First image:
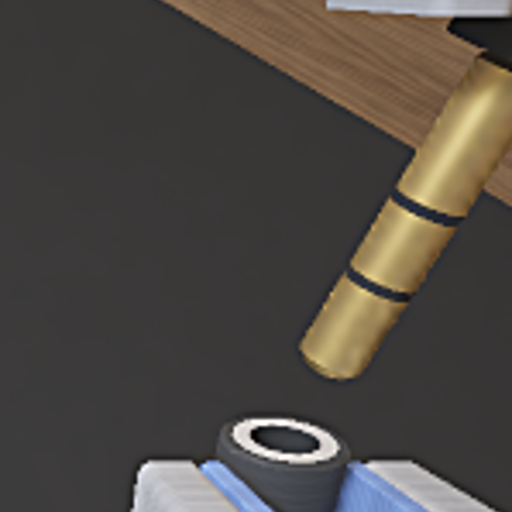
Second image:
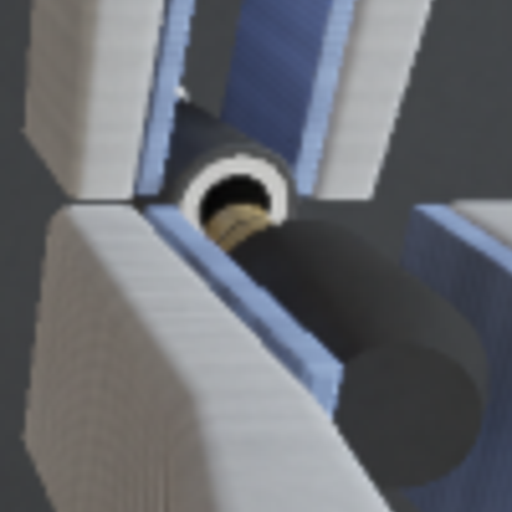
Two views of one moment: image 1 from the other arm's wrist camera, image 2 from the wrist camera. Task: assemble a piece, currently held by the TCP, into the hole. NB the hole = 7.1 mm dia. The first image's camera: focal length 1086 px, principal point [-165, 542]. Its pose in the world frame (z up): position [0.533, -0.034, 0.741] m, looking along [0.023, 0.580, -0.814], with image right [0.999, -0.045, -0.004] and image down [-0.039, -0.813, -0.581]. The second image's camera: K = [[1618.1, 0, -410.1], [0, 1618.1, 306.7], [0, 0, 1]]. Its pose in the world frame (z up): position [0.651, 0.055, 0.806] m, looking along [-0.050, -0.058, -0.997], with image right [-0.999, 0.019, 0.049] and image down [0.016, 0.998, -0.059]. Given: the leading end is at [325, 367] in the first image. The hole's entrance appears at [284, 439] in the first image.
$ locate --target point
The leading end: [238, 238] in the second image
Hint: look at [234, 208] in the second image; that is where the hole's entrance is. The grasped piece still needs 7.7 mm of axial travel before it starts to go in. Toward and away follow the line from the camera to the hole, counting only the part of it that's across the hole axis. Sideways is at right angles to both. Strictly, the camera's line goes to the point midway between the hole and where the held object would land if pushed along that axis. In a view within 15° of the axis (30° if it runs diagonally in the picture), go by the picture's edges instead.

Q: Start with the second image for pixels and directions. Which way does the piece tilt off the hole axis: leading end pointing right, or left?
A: Right
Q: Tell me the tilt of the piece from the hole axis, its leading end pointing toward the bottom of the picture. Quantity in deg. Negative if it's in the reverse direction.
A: 8
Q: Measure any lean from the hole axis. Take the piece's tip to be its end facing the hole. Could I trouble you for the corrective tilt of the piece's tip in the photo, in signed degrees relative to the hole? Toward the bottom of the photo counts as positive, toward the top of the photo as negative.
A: -8°
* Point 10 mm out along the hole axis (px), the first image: [307, 346]
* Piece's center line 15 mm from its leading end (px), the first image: [414, 226]
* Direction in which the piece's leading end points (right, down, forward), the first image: [-0.27, 0.76, 0.60]
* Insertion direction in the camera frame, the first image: [0.00, 0.86, 0.52]
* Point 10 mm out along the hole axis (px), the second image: [278, 240]
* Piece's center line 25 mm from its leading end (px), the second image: [287, 292]
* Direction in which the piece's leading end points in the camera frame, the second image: [0.23, -0.20, 0.95]
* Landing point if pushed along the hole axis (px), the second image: [206, 213]
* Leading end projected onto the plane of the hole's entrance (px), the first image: [307, 437]
